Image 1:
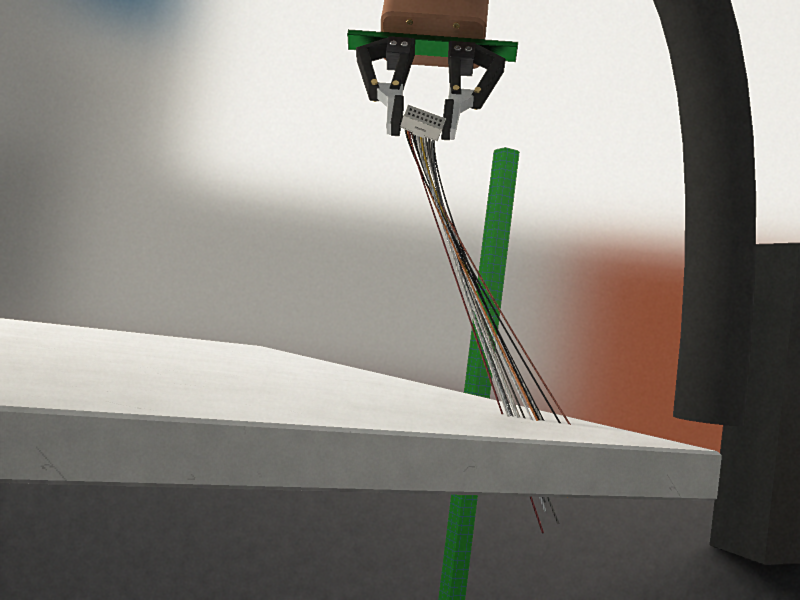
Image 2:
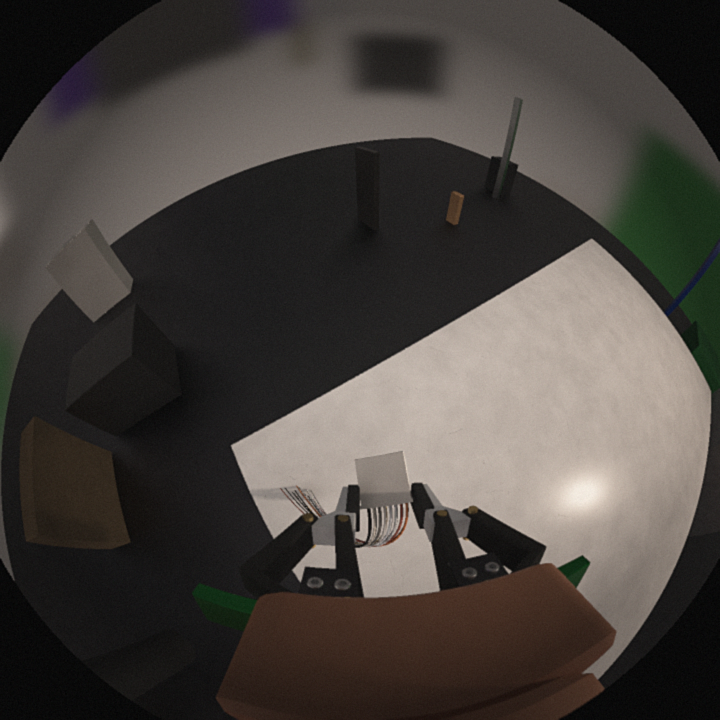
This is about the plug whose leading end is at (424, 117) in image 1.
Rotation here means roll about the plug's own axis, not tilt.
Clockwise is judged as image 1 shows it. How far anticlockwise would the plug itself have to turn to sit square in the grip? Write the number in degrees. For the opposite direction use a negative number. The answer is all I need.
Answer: 13.9
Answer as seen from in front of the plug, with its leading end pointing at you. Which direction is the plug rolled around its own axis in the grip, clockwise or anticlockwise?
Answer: Clockwise
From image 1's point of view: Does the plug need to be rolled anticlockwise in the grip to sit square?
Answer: Yes
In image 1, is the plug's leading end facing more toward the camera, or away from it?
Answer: Toward
